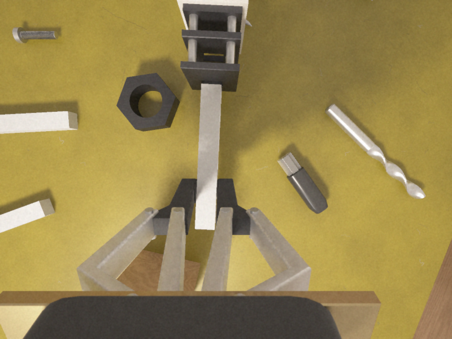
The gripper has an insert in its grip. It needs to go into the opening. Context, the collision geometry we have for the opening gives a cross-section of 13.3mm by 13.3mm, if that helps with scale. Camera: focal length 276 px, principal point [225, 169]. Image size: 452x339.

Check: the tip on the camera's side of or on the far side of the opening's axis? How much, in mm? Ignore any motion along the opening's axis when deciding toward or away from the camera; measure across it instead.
Unclear from this view: somewhere between 4.0 mm to the camera's side and 7.0 mm to the far side. A closer look or another angle would help.
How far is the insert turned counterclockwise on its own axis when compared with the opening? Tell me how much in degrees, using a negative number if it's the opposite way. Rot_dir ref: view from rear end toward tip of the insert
0
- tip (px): [211, 86]
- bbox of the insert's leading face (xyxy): [201, 83, 221, 89]
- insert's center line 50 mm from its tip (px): [208, 162]
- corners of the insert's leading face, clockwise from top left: [201, 83], [221, 84], [221, 89], [202, 88]
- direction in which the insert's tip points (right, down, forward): [0.05, -1.00, -0.05]
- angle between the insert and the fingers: 70°
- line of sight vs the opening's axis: 76°
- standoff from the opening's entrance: 2.0 mm
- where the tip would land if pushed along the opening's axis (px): [212, 83]
